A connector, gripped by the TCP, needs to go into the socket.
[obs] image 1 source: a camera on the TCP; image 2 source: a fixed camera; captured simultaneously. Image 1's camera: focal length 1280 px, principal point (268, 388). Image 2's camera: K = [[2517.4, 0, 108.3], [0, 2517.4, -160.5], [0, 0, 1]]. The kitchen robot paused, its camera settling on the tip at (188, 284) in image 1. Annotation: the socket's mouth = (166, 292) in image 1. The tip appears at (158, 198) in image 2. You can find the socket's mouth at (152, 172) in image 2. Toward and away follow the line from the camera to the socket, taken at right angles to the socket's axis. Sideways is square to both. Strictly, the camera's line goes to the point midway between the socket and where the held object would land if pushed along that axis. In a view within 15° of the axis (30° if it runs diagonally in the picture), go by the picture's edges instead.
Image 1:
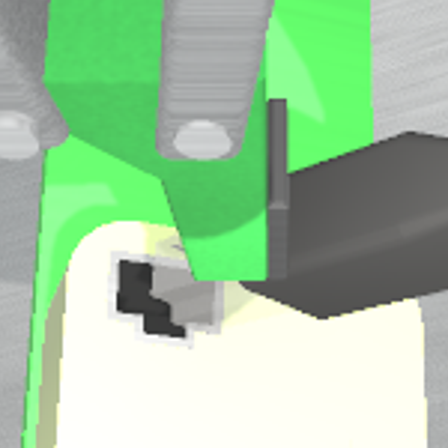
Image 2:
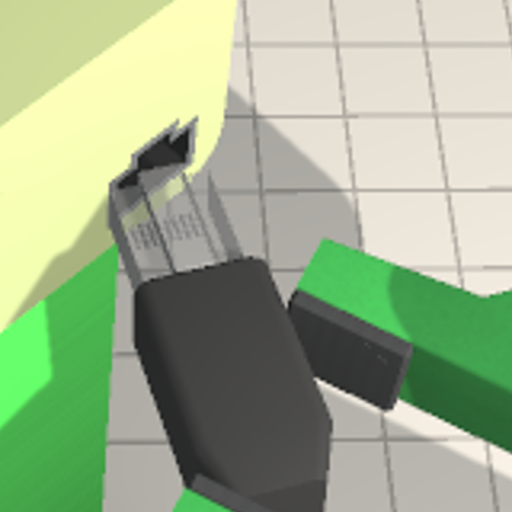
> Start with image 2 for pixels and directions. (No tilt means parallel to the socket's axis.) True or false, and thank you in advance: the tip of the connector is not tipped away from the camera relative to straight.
False
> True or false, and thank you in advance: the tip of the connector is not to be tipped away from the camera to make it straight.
True
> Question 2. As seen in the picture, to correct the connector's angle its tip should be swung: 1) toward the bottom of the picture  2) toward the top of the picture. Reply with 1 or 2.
1
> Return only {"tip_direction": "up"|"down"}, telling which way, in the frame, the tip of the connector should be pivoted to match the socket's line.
{"tip_direction": "down"}
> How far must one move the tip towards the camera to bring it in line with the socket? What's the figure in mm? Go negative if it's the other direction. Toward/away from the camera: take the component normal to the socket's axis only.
-0.8
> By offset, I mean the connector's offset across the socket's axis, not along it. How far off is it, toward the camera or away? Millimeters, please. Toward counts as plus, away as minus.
+0.8 mm
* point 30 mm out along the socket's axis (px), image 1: (243, 173)
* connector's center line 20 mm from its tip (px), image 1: (317, 246)
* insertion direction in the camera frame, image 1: [-0.32, 0.32, 0.89]
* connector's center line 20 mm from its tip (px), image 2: (211, 334)
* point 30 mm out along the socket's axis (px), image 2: (344, 336)
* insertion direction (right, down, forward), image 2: [-0.69, -0.54, 0.48]
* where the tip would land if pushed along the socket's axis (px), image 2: (140, 182)
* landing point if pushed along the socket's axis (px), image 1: (182, 293)
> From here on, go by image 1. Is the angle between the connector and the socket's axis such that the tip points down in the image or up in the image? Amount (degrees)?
5° up
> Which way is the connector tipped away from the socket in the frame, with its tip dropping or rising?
rising
